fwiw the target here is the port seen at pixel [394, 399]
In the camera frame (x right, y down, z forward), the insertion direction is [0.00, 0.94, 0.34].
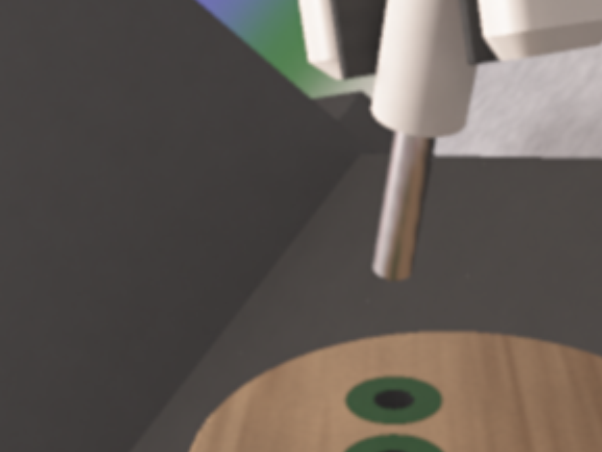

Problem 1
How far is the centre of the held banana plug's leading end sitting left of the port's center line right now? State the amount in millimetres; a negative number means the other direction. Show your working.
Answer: Tip at (391, 273), port at (394, 399)
Gap along the axis ≈ 12.0 mm
Pushed straight in, it lands at (391, 378)
Its miss has a component of 2.3 px left
Scale that way ≈ 9.71 px/mm
Offset = 2.3 / 9.71 = 0.2 mm
=> 0.2

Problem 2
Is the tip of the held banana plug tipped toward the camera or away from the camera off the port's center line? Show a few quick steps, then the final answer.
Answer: If it were straight, the held banana plug would be seen about 67° from end-on
It's seen about 56° from end-on
Its tail end leans 67 - 56 = 11° toward the camera, so its tip points away from the camera
=> away

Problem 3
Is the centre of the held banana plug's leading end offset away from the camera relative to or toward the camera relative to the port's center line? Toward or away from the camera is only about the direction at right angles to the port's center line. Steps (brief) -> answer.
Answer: Tip at (391, 273), port at (394, 399)
Gap along the axis ≈ 12.0 mm
Pushed straight in, it lands at (391, 378)
Its miss has a component of 21.4 px away from the camera
Scale that way ≈ 4.75 px/mm
Offset = 21.4 / 4.75 = 4.5 mm
=> away

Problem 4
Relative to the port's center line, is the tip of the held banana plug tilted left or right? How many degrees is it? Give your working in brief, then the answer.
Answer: Tip at (391, 273)
20 mm back along its center line: (422, 95)
If it were straight, that would be at (391, 79)
The difference has a component of 31.1 px right
At about 10.7 px/mm, that's 31.1 / 10.7 = 2.9 mm
Its tail end leans asin(2.9 / 20) = 8° that way, so its tip points left
=> left, 8°
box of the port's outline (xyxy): [373, 389, 414, 410]
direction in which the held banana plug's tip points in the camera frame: [-0.15, 0.84, 0.51]
